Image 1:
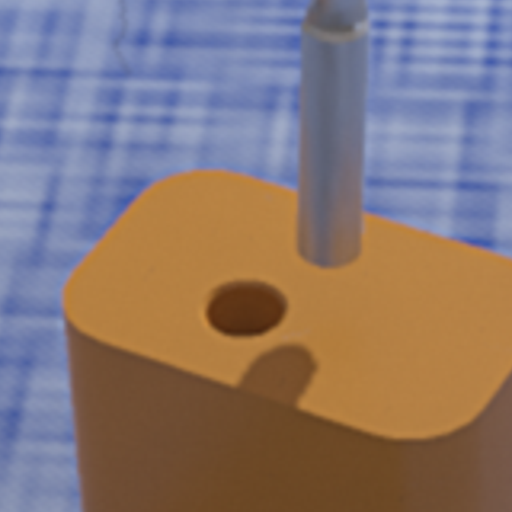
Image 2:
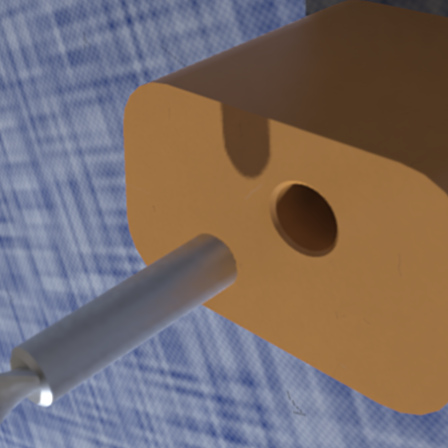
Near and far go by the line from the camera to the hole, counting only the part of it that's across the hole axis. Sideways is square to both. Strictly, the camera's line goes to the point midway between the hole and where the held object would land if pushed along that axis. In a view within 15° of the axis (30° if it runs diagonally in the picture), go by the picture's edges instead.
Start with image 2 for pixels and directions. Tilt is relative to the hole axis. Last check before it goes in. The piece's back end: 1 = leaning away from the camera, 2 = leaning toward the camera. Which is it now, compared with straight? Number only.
1

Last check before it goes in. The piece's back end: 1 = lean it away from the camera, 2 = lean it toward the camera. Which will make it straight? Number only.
2

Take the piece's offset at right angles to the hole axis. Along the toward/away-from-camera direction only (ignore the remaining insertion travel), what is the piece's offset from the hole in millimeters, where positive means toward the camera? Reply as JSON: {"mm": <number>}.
{"mm": -10.1}

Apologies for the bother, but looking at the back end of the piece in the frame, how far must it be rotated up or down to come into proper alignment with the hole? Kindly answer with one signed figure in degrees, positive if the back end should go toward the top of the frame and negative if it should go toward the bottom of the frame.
+2°
